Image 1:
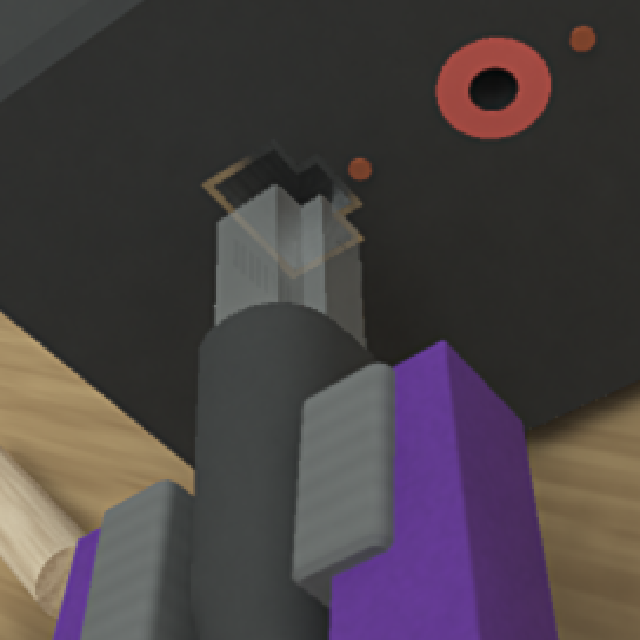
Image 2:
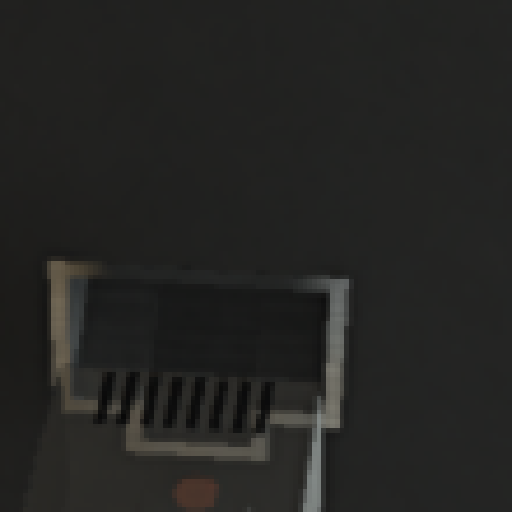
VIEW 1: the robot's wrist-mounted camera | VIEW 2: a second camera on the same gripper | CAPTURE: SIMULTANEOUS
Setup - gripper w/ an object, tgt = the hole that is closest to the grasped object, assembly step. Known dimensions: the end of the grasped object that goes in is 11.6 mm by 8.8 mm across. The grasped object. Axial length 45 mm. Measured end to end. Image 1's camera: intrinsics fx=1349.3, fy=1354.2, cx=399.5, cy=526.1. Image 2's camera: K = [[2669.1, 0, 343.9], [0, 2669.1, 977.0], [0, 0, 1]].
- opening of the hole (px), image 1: x=284, y=212
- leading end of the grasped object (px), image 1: x=290, y=240
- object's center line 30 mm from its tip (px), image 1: x=296, y=513
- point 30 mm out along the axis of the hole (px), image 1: x=271, y=460
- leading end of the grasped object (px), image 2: x=193, y=430
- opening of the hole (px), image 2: x=198, y=346
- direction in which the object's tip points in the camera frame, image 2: [0.09, -0.77, 0.63]
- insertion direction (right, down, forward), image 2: [0.03, -0.77, 0.64]
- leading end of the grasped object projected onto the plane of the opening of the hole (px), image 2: x=200, y=364
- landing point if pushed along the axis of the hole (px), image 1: x=292, y=206
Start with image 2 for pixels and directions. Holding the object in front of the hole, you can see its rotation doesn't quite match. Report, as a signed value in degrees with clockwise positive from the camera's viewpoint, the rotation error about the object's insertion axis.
-2 degrees
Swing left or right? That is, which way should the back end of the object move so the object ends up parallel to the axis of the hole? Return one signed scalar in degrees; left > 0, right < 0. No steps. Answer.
-3
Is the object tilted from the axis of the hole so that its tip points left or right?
right
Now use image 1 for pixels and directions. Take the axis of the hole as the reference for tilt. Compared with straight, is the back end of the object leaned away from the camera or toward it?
Away from the camera
